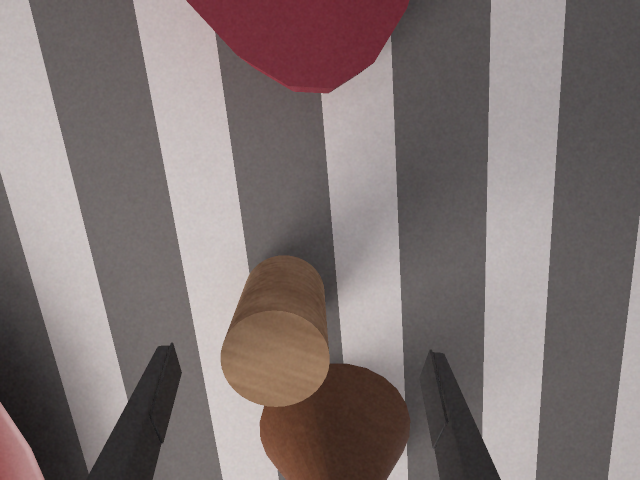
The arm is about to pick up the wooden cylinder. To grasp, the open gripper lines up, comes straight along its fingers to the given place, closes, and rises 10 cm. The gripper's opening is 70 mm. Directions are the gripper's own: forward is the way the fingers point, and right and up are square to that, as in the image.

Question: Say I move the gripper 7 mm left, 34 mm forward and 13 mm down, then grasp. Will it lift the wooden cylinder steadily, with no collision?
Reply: Yes

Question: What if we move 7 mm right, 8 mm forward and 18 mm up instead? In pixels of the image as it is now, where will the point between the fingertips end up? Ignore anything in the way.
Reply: (328, 297)

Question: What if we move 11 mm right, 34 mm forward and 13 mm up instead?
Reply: (341, 247)

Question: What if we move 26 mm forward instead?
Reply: (304, 291)

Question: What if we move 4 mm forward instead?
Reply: (302, 349)

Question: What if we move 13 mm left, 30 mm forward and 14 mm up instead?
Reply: (263, 250)
